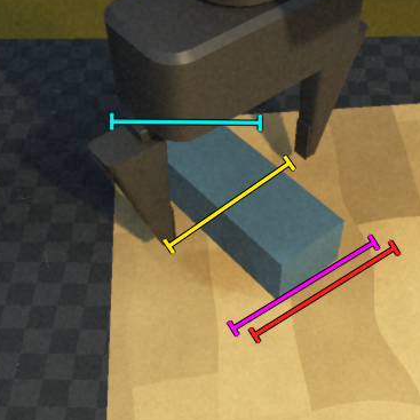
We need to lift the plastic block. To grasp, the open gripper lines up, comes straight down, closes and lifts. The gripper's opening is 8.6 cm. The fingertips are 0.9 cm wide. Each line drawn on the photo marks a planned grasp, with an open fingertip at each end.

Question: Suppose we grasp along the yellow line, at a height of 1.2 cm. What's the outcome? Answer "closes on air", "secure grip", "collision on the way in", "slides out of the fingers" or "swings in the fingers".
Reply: secure grip
